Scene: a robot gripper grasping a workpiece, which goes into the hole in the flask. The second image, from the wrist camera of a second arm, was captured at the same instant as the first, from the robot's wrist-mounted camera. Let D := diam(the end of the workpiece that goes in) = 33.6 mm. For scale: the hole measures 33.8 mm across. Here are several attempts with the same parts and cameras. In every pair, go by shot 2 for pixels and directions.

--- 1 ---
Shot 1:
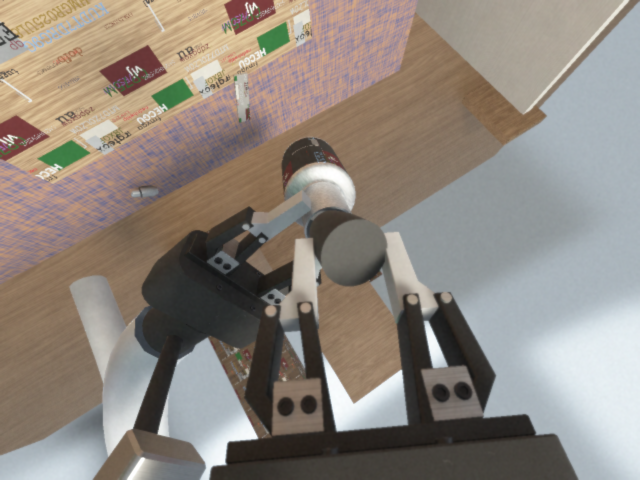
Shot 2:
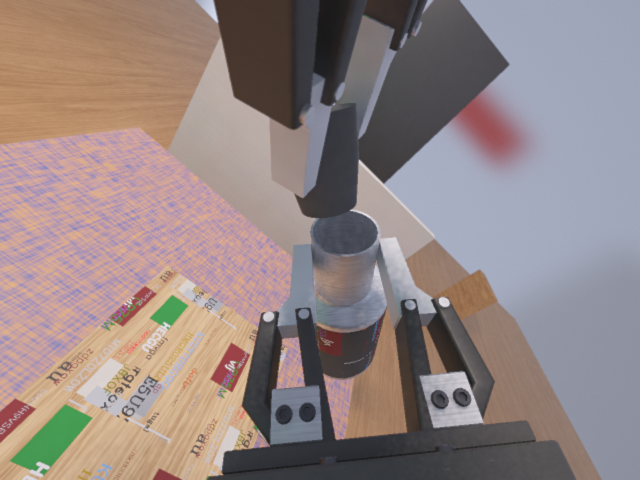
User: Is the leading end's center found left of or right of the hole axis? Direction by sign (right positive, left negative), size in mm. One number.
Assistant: -8.3
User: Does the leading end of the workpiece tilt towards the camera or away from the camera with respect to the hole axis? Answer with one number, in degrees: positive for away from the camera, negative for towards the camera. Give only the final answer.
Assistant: -15
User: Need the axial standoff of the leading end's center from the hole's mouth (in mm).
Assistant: 14.4 mm

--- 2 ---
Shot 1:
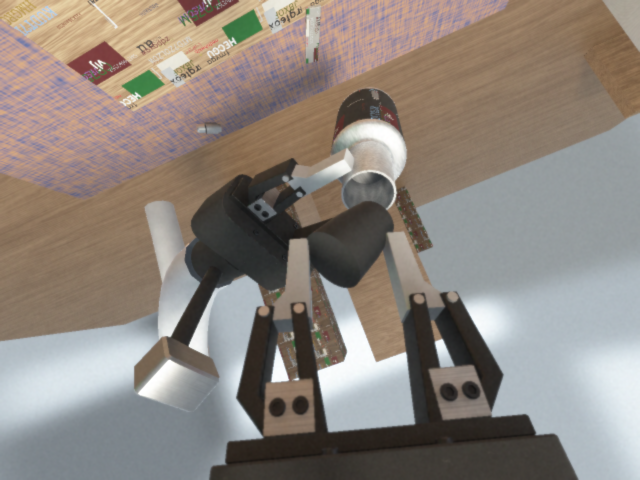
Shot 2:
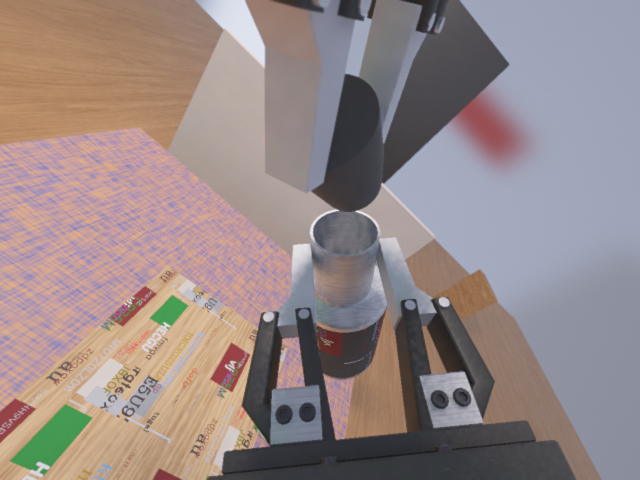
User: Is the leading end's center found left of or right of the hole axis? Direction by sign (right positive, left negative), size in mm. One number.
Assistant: 2.0
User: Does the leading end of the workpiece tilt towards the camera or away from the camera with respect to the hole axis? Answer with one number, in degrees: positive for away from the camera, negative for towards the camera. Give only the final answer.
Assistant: 30
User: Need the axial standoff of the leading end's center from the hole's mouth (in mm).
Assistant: 26.8 mm

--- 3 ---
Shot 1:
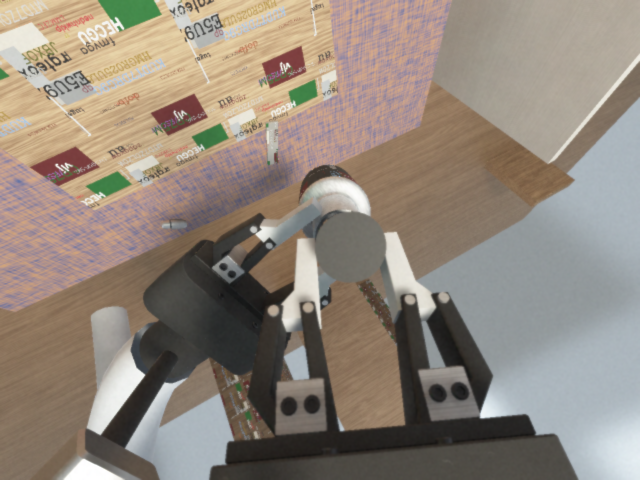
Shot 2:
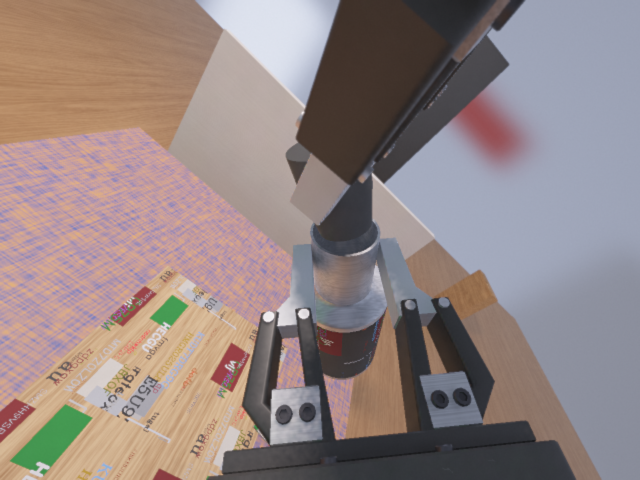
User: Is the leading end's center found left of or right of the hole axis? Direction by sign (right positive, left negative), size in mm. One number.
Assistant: 0.0
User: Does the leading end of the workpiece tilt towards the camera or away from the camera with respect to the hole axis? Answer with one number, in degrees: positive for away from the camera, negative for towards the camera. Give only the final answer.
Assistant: -7
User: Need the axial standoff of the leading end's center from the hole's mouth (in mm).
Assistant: 3.7 mm
